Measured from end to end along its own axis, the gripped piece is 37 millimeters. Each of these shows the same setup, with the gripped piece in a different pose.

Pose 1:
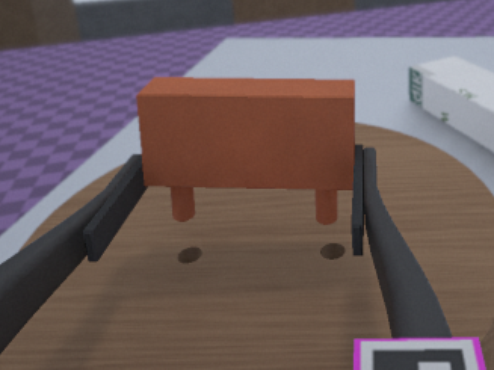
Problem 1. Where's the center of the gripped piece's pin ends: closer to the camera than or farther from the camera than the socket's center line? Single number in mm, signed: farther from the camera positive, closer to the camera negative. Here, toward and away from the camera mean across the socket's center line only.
+3.1
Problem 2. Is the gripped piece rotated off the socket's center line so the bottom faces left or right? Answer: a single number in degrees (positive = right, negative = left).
-3
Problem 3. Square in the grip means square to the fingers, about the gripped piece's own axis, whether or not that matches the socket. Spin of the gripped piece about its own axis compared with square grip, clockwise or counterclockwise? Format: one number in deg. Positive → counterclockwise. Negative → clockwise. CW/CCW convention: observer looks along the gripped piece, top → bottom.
0
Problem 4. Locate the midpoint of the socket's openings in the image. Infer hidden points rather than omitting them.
(260, 253)

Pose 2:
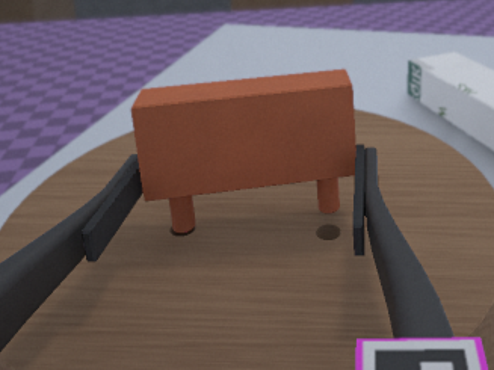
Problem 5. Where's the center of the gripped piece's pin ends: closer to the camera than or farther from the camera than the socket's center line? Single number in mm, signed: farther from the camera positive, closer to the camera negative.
+3.3
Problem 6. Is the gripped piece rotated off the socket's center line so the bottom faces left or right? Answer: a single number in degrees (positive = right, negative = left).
+3
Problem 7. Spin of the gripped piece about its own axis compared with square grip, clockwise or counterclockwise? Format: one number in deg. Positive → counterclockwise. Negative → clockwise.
+10
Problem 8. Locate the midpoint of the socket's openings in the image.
(255, 230)

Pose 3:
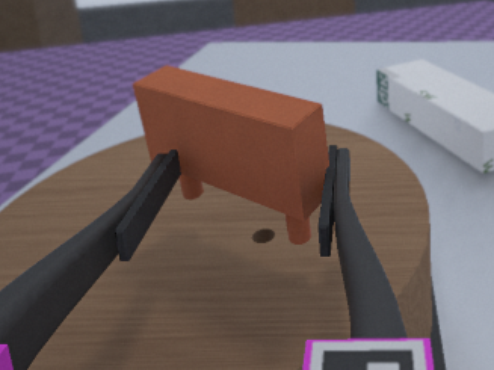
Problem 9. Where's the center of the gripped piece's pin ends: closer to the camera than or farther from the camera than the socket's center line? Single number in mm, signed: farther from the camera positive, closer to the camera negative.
-10.7
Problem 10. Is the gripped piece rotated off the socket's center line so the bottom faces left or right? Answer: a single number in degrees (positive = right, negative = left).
+4
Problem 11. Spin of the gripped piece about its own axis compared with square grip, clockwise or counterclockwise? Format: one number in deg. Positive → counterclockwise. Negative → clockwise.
-30
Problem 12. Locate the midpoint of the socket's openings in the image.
(197, 237)

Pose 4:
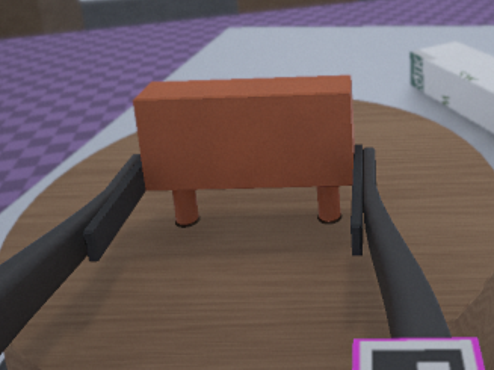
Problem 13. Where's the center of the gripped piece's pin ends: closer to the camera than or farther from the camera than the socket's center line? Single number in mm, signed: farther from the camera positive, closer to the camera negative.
0.0
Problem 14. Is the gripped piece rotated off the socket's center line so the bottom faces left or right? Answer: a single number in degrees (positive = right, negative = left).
0
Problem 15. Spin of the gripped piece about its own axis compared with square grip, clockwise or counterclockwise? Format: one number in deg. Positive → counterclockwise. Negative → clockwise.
0
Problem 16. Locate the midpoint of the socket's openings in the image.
(258, 218)

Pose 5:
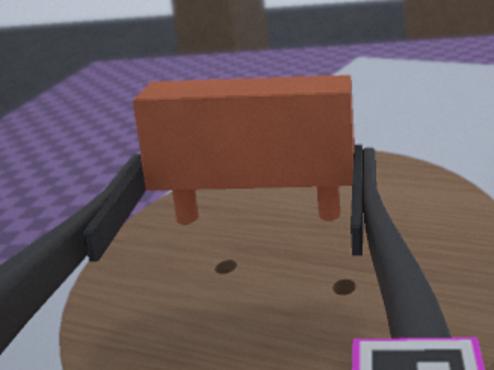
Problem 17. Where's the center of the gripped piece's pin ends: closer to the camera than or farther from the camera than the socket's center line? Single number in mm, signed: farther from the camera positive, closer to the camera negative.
-8.0
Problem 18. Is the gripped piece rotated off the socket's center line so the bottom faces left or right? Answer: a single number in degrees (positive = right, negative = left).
-2
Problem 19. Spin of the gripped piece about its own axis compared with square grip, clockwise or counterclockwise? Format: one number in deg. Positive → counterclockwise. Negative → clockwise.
0
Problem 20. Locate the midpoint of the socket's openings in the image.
(282, 276)

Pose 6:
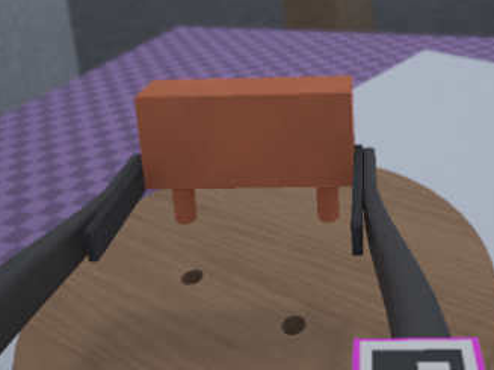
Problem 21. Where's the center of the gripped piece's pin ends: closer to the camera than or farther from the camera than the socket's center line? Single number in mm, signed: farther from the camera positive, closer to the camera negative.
-5.4
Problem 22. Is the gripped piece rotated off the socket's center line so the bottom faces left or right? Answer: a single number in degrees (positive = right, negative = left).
-1
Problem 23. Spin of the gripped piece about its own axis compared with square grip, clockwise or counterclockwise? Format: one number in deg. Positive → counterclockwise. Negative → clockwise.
0
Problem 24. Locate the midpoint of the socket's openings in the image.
(239, 299)

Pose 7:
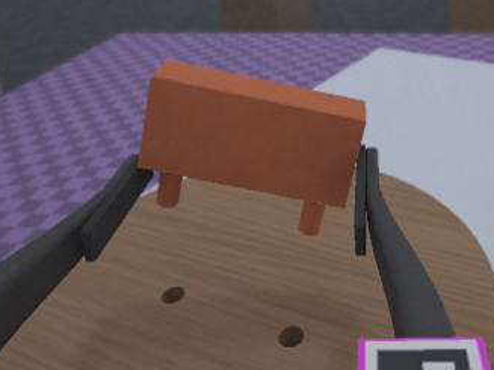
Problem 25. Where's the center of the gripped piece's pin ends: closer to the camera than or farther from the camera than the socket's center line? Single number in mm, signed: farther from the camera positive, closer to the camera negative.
+5.7
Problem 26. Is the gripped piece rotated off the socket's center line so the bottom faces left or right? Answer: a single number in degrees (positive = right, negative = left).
-15
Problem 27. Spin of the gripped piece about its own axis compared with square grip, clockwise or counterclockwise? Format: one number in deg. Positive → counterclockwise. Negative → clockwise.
+2
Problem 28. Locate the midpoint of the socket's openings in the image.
(229, 314)

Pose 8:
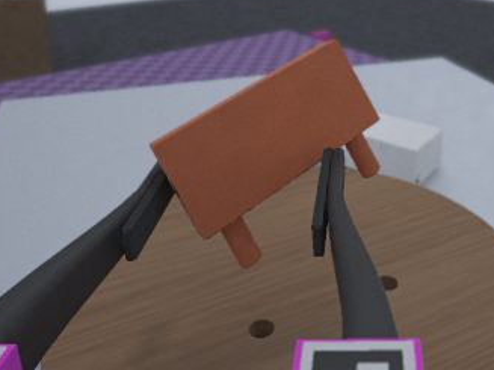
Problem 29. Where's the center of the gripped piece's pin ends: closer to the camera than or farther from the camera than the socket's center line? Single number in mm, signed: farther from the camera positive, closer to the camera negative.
-2.1
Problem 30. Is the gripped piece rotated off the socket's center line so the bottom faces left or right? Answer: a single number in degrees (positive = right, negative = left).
+30
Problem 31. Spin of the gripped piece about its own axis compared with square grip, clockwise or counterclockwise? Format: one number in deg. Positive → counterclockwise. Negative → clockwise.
+29
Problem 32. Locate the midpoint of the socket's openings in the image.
(327, 304)
